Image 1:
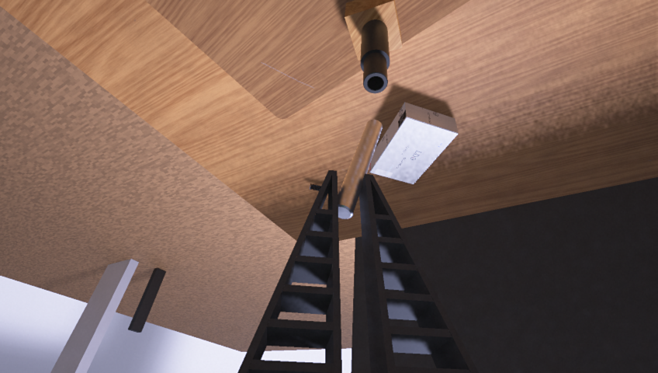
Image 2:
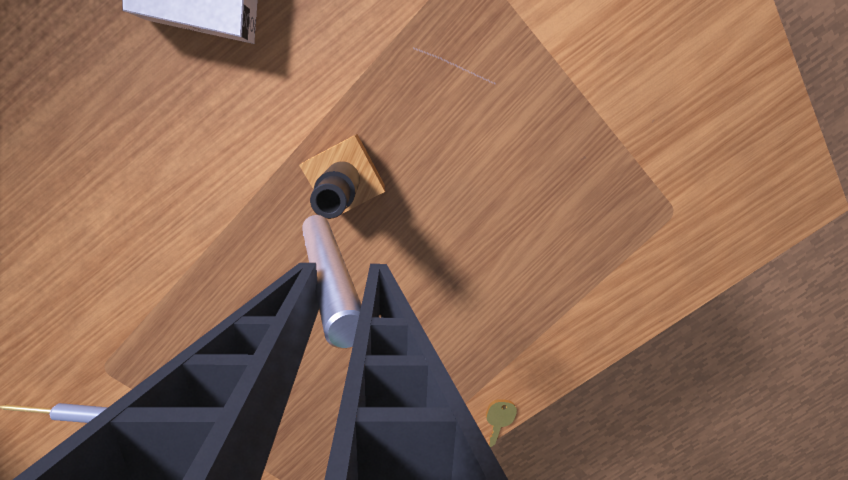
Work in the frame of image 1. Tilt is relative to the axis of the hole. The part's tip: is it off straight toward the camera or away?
Away, by 7°.
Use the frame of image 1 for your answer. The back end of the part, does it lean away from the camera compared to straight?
No
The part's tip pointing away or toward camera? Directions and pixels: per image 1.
away
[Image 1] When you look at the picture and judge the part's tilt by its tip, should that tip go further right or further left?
The tip should go further left.
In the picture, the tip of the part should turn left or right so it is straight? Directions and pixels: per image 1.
left
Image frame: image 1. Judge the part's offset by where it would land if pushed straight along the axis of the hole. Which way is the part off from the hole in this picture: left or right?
left
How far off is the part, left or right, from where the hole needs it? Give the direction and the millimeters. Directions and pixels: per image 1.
0.8 mm left
